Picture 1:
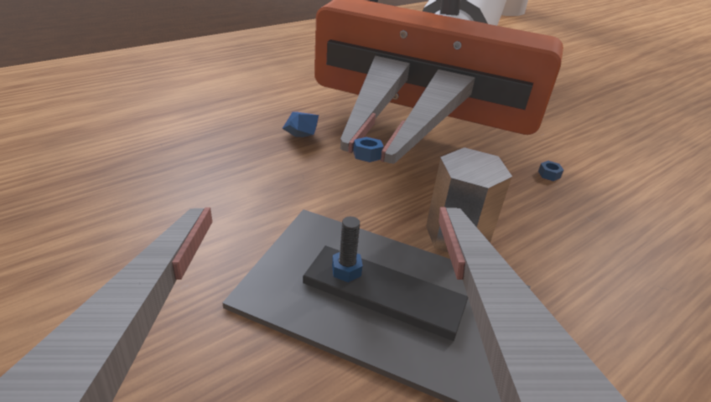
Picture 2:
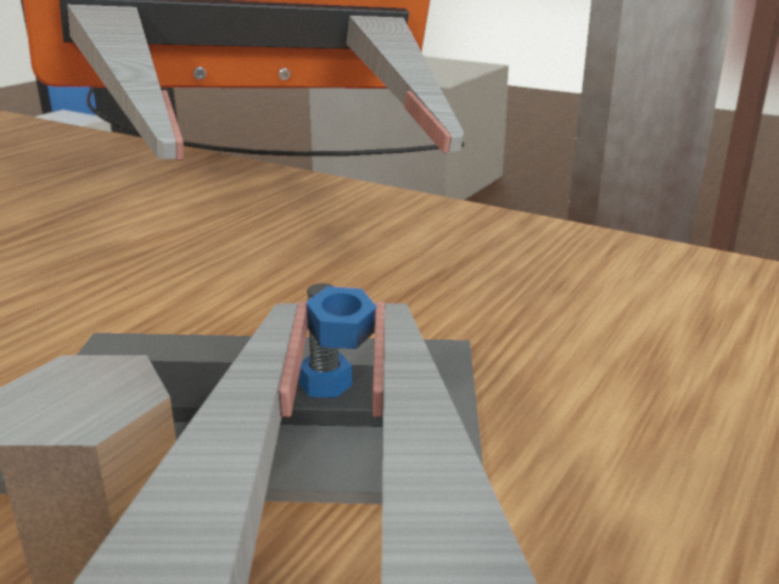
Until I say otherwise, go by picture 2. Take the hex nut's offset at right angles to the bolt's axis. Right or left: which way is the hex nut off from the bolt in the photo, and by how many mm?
Right, 4.2 mm
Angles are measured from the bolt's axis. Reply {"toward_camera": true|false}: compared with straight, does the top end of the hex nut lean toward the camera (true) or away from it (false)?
{"toward_camera": true}
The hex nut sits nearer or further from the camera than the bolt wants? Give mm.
Nearer, 39.1 mm.
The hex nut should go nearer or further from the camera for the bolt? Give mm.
Further, 39.1 mm.
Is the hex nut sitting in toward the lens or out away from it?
in
